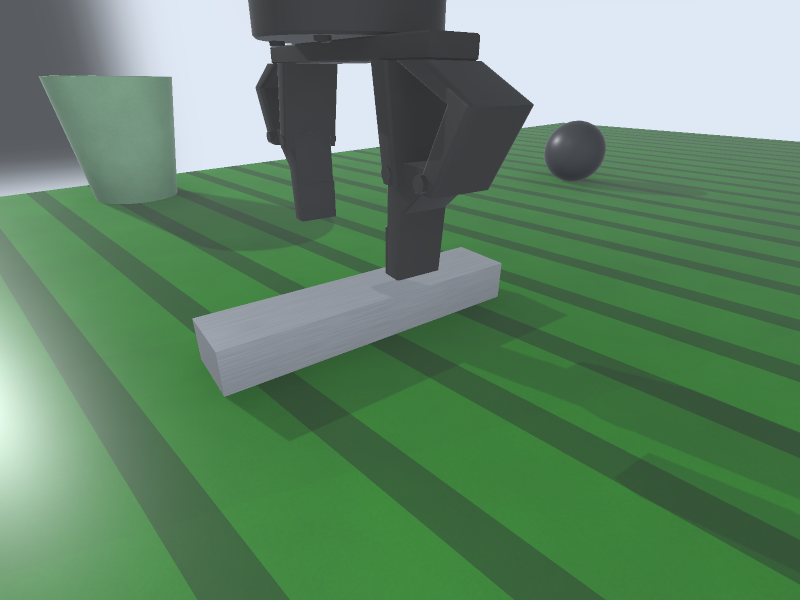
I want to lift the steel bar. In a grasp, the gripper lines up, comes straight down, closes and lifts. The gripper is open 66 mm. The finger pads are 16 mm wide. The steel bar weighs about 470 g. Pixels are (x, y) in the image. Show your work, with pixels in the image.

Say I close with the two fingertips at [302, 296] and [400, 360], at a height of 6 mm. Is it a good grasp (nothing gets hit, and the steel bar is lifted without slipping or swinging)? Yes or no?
Way in: clear.
The fingers overlap it by 11 mm from their tips.
Width at the pads: 27 mm
Once gripped, the pads press on it head-on.
Weight: about 470 g
Center of mass: [368, 305], 14 mm horizontally from the middle of where it's gripped
The pads can hold that.
Answer: Yes
